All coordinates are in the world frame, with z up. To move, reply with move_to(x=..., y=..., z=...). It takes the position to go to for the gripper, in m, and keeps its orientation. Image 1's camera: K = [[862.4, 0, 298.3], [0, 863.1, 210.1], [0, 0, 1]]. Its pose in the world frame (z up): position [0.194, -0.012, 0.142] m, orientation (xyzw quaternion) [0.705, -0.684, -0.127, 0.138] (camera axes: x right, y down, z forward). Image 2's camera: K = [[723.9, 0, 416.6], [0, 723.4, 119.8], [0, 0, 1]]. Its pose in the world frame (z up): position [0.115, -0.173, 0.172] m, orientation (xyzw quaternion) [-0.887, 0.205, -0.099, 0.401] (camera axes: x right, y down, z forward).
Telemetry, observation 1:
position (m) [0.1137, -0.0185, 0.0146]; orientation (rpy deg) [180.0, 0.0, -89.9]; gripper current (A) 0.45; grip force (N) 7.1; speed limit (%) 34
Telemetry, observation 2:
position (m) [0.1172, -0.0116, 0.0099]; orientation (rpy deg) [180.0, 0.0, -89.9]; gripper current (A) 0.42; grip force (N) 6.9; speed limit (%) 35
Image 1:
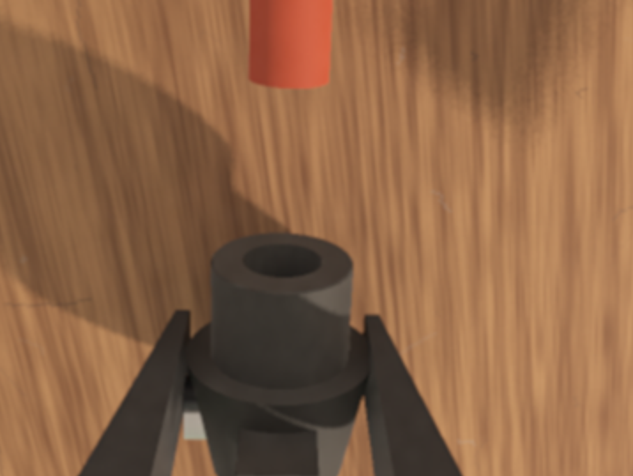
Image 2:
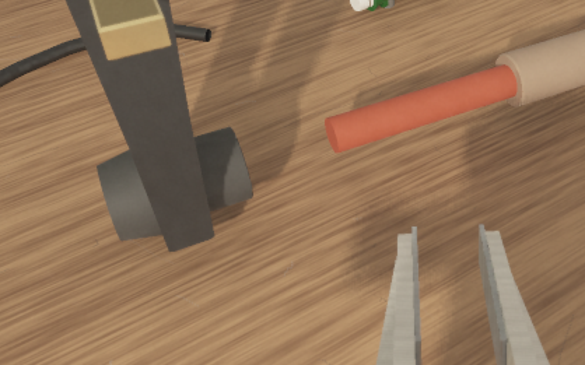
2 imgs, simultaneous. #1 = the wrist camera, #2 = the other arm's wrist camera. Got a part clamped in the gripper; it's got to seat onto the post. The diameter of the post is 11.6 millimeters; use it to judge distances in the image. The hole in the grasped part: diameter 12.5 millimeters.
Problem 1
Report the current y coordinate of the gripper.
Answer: -0.0116 m
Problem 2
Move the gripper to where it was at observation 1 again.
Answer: move_to(x=0.1137, y=-0.0185, z=0.0146)
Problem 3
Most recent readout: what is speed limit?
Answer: 35%
